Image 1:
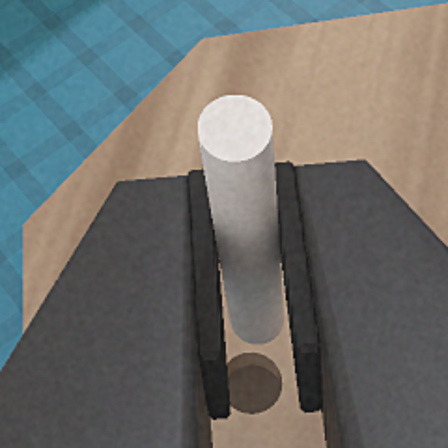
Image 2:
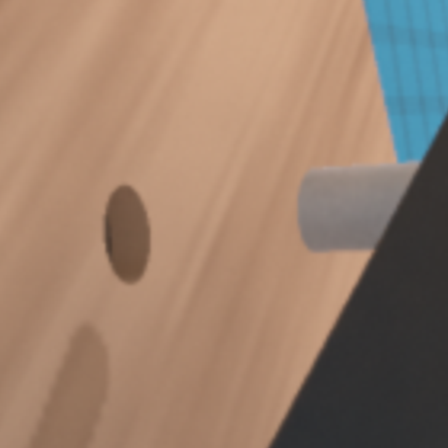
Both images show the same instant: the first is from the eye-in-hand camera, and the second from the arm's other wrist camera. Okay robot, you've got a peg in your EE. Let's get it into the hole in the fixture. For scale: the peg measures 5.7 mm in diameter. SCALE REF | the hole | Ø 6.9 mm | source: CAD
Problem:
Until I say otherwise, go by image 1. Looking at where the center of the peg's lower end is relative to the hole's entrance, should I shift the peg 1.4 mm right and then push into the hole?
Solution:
No. That move goes the wrong way. Tilt the peg's rear end 7 deg away from the camera, pivoting on its tip. Shift the peg 1.4 mm left. Then push it straight in.
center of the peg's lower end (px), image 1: [256, 316]
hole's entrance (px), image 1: [251, 382]
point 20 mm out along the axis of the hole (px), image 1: [240, 291]
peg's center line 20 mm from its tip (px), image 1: [247, 235]
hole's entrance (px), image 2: [127, 234]
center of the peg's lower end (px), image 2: [315, 209]
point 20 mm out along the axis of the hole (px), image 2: [388, 190]
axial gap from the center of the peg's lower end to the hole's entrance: 13.9 mm
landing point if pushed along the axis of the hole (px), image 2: [137, 239]
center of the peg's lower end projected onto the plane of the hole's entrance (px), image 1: [263, 377]
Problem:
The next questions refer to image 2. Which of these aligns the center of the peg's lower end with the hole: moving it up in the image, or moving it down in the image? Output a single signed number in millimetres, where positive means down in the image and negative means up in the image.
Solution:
-0.5
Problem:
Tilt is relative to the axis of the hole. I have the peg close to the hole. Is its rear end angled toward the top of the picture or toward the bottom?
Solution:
Bottom
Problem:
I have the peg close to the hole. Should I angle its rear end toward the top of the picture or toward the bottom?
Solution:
Top
